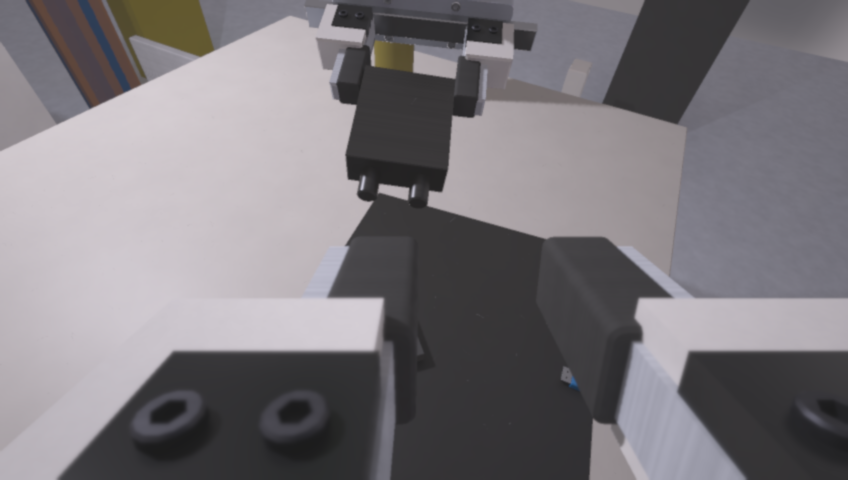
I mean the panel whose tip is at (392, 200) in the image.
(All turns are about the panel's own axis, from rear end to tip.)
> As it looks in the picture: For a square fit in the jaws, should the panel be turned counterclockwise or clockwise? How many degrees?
Counterclockwise, 4°
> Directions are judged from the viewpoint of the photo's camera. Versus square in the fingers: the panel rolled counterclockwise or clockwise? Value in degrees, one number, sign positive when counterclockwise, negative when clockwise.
-4
